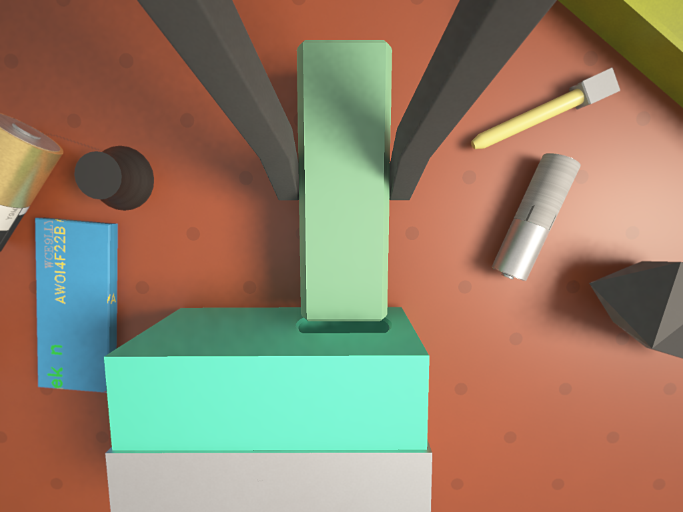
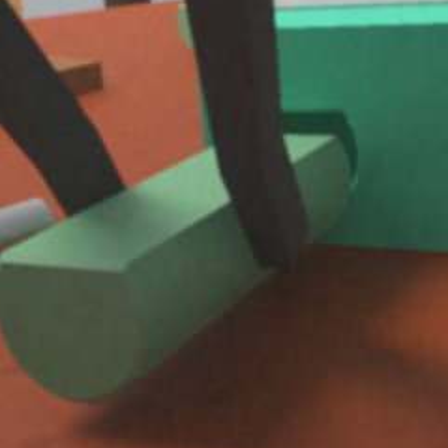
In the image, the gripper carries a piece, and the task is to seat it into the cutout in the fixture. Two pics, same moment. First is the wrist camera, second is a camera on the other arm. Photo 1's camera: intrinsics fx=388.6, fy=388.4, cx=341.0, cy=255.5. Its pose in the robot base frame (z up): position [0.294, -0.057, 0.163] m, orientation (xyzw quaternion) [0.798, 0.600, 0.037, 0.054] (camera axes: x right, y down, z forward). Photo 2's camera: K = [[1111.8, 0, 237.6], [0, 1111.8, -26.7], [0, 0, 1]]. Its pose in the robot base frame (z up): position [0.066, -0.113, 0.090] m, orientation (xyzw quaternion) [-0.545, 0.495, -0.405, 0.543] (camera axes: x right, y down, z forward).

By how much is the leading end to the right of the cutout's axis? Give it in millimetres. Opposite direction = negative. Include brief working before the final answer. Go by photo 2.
Leading end at (290, 171), cutout at (292, 150)
Gap along the axis ≈ 2.1 mm
Pushed straight in, it lands at (294, 169)
Its miss has a component of 1.7 px right
Scale that way ≈ 3.7 px/mm
Offset = 1.7 / 3.7 = 0.5 mm
So: 0.5
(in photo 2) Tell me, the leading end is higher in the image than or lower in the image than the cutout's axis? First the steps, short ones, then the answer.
Leading end at (290, 171), cutout at (292, 150)
Gap along the axis ≈ 2.1 mm
Pushed straight in, it lands at (294, 169)
Its miss has a component of 18.3 px toward the bottom of the picture
Scale that way ≈ 3.87 px/mm
Offset = 18.3 / 3.87 = 4.7 mm
So: lower
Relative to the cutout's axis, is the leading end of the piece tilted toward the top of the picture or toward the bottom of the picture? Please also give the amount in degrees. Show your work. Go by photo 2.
Leading end at (290, 171)
50 mm back along its center line: (193, 232)
If it were straight, that would be at (194, 237)
The difference has a component of 4.4 px toward the top of the picture
At about 4.59 px/mm, that's 4.4 / 4.59 = 1.0 mm
Its rear end leans asin(1.0 / 50) = 1° that way, so its leading end points toward the bottom of the picture
So: down, 1°
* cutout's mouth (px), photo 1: (343, 323)
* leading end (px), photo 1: (344, 314)
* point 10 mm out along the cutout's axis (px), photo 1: (343, 297)
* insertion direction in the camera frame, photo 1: [0.01, 0.99, 0.13]
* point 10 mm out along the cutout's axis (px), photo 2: (276, 161)
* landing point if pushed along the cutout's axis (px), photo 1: (344, 319)
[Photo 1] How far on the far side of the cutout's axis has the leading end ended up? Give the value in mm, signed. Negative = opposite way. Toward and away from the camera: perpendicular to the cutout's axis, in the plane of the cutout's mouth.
4.7
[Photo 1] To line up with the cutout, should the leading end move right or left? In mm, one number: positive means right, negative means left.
-0.1
